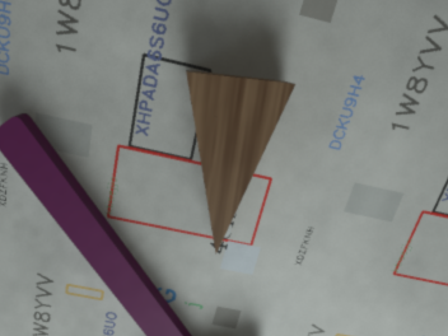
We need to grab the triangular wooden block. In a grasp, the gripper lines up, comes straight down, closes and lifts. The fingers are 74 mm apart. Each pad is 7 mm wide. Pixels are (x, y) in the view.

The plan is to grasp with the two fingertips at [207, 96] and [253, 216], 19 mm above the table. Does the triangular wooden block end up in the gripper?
No
